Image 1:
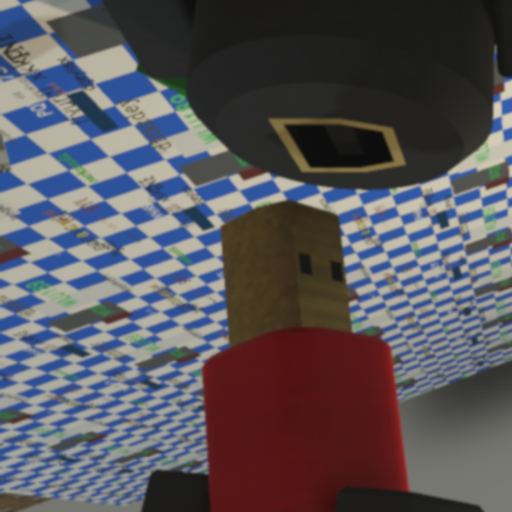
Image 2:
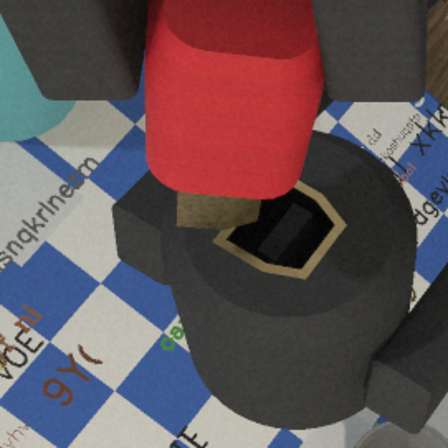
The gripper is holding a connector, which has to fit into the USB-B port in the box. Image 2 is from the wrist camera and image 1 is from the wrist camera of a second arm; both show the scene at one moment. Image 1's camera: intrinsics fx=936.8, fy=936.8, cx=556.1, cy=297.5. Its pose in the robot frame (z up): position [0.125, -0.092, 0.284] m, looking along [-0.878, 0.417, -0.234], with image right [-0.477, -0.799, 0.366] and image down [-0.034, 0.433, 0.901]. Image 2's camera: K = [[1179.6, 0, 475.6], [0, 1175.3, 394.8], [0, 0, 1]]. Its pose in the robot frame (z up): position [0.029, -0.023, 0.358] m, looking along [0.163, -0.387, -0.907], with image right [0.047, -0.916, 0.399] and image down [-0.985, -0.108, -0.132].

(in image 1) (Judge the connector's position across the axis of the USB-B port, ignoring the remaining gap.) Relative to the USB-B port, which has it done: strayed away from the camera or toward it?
away

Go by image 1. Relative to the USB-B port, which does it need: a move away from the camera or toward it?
toward

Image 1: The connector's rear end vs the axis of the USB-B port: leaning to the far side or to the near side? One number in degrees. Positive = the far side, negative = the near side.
-3

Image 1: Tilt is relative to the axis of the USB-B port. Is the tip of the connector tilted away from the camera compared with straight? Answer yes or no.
yes

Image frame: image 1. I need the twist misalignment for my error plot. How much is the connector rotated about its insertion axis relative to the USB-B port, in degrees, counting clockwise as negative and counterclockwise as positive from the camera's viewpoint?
33°

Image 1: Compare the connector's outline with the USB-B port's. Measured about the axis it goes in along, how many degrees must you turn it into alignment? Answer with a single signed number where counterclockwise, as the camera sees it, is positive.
-33 degrees

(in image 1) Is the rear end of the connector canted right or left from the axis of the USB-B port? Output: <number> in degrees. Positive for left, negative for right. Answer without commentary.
-9

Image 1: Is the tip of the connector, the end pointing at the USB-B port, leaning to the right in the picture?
No
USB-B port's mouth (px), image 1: (342, 146)
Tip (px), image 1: (285, 219)
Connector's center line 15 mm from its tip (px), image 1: (301, 386)
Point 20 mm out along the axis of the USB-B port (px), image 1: (327, 374)
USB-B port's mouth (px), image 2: (284, 227)
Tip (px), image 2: (218, 191)
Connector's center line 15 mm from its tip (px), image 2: (228, 111)
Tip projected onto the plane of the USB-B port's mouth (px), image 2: (223, 221)
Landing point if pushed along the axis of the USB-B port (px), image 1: (290, 160)

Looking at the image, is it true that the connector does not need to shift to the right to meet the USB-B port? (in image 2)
No
